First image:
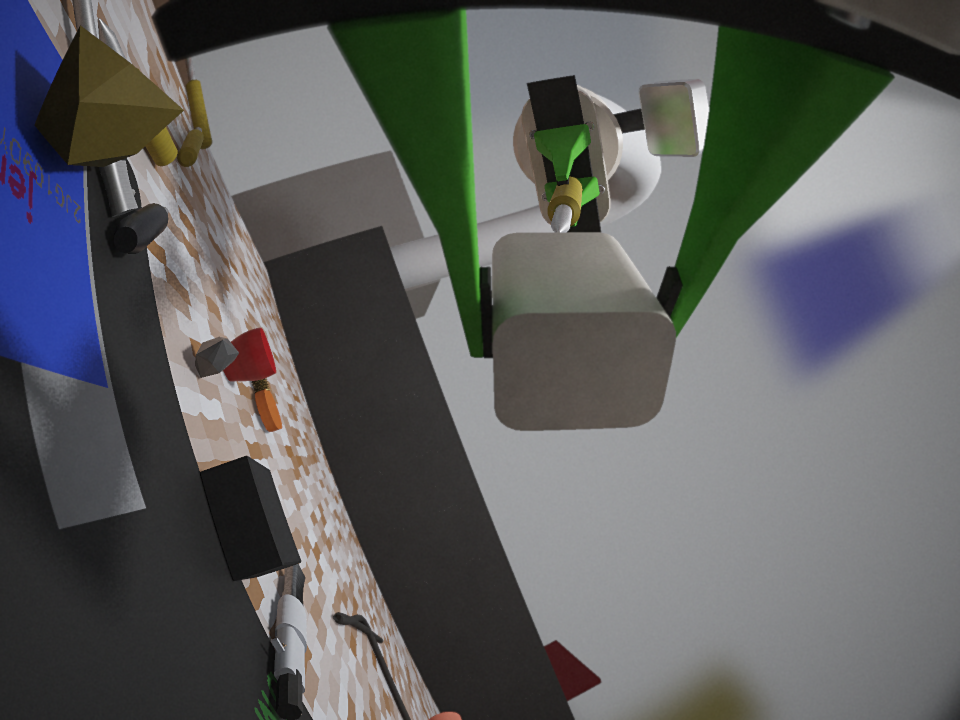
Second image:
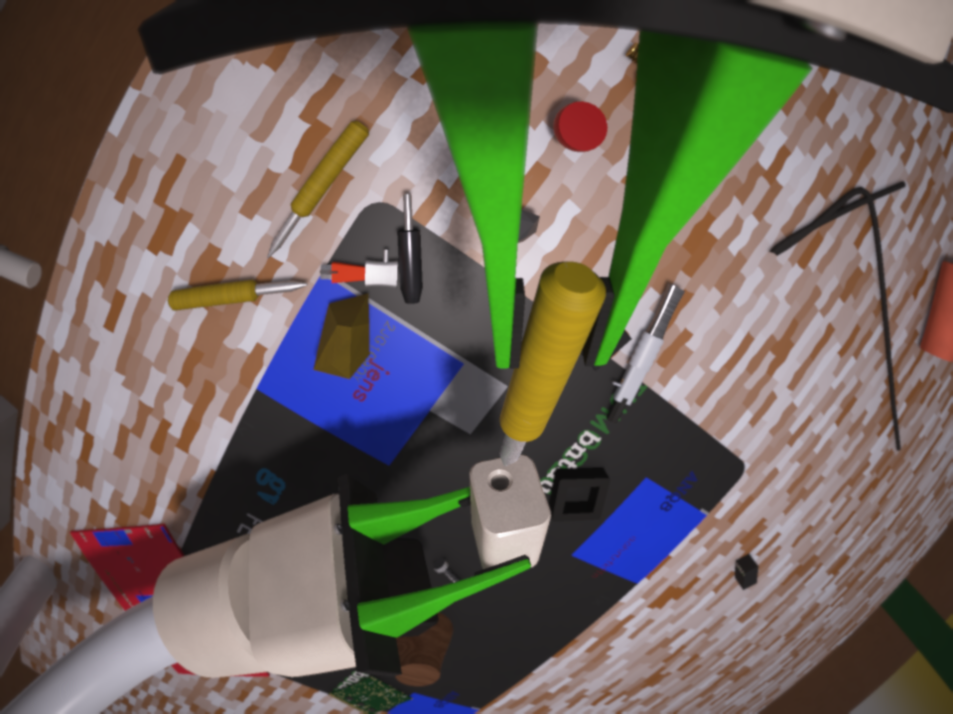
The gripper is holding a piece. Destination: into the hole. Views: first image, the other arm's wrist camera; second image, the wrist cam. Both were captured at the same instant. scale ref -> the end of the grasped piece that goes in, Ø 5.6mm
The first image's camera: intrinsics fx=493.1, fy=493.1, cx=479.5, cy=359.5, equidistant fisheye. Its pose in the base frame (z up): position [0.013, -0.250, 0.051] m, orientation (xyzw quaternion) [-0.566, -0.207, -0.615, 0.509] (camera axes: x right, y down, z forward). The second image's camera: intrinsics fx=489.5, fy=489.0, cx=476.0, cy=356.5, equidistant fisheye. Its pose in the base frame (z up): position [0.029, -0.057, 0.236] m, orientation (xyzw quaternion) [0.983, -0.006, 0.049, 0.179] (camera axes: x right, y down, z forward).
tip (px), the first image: (558, 232)
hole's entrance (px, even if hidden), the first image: (533, 271)
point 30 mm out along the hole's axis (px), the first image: (525, 231)
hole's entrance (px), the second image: (500, 480)
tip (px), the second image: (505, 465)
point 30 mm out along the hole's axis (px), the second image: (503, 429)
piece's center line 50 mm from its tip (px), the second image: (541, 372)
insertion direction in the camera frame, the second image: [0.01, 0.70, 0.72]
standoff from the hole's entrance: 24.8 mm
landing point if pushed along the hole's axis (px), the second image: (502, 503)
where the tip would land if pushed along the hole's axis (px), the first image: (572, 265)
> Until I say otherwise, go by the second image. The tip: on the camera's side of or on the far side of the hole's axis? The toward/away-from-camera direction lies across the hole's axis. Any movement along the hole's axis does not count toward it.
camera's side
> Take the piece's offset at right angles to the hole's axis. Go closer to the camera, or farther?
Farther.
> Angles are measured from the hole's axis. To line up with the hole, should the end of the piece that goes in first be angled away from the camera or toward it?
toward
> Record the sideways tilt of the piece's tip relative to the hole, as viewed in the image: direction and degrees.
Left, 7°
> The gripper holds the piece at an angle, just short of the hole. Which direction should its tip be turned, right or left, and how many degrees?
Right, 7 degrees
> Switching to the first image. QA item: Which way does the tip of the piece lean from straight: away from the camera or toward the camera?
The tip leans 7° toward the camera.
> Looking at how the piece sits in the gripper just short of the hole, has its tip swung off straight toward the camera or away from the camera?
Its tip has swung 7° toward the camera.
